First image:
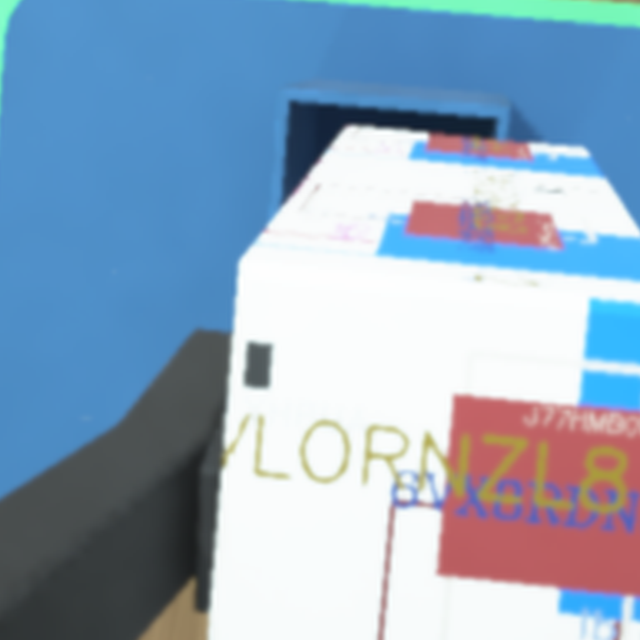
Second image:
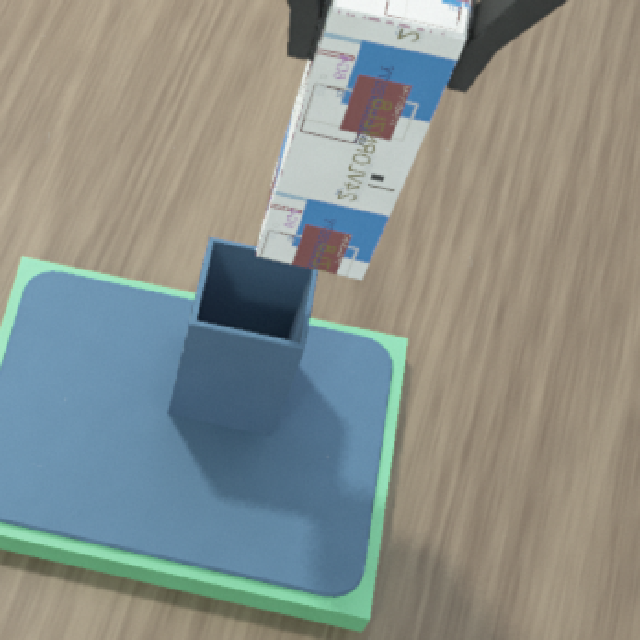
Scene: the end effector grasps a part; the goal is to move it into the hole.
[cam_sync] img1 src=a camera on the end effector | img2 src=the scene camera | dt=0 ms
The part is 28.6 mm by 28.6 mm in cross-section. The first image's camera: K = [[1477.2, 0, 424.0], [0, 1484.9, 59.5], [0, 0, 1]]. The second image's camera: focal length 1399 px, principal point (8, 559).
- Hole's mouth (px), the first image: (385, 214)
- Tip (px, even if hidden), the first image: (455, 254)
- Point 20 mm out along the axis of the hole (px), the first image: (375, 232)
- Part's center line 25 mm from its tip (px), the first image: (452, 300)
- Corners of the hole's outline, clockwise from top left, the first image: (288, 100), (498, 117), (481, 328), (272, 310)
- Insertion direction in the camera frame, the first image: [0.04, -0.02, 1.00]
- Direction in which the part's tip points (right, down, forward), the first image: [0.03, -0.06, 1.00]
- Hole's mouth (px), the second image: (256, 290)
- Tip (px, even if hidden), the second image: (316, 227)
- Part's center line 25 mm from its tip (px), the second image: (339, 164)
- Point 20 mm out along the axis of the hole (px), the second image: (269, 245)
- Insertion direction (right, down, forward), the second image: [-0.03, 0.46, 0.89]
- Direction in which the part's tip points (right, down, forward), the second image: [-0.03, 0.42, 0.91]
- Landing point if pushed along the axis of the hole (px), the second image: (292, 299)
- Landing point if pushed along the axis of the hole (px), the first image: (458, 222)

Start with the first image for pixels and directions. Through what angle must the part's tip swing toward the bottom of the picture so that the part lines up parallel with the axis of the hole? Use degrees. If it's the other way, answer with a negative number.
2

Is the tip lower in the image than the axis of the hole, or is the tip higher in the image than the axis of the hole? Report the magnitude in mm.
1.1 mm lower

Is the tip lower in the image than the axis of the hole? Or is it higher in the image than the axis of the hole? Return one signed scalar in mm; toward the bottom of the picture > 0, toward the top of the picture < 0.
1.1

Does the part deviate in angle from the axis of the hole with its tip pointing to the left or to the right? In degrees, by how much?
0 degrees
